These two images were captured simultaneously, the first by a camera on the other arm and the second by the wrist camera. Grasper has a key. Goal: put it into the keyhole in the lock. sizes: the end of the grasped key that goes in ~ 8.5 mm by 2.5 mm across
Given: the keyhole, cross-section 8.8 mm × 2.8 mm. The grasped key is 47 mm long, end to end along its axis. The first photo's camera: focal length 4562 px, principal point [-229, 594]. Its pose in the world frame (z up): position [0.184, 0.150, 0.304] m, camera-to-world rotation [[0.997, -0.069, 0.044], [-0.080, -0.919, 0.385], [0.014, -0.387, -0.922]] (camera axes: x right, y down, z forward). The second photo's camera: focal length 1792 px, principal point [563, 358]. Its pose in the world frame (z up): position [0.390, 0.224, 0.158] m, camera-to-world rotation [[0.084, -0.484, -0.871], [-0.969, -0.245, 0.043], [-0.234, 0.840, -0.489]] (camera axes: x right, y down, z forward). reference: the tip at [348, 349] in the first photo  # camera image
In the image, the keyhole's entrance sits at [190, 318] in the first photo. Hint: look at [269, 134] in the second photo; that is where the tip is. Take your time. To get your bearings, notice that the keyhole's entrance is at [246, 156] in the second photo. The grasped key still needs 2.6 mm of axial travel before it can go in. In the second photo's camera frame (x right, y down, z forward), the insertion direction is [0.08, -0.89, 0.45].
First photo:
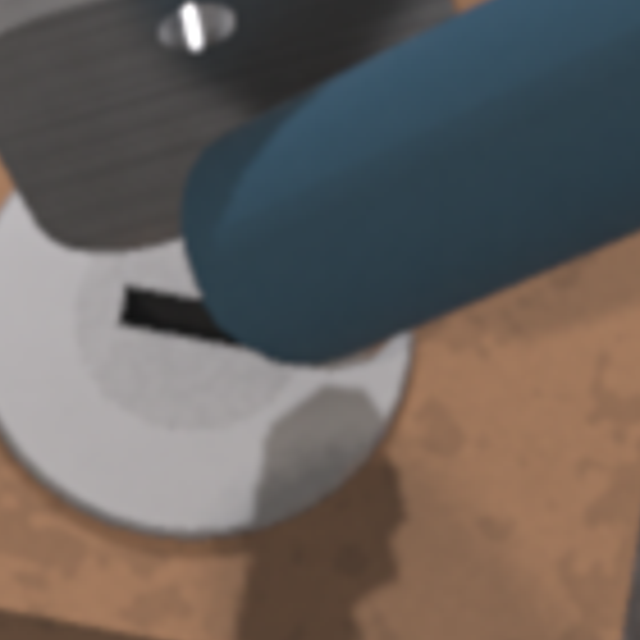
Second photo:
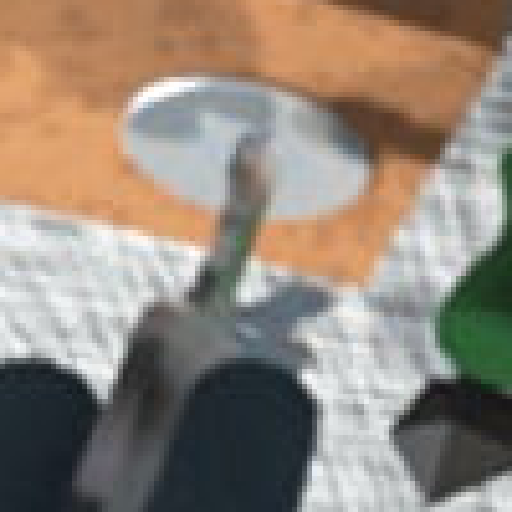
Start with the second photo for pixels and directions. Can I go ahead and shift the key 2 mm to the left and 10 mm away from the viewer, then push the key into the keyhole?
No. Swing the key's tail end 9 degrees to the right and 18 degrees toward the viewer, pivoting on its tip. Twist it 21 degrees clockwise, as seen from its tail end. Then make that move, and guide it straight in.
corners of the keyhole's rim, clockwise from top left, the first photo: [125, 283], [264, 310], [256, 352], [116, 326]
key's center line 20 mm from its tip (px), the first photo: [278, 195]
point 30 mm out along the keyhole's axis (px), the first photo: [228, 161]
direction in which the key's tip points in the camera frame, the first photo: [0.31, 0.40, 0.86]
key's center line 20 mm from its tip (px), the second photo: [205, 308]
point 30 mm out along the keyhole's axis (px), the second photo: [200, 398]
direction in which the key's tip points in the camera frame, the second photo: [0.31, -0.93, 0.18]
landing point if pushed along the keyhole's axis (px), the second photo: [273, 113]
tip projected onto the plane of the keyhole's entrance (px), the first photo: [343, 361]
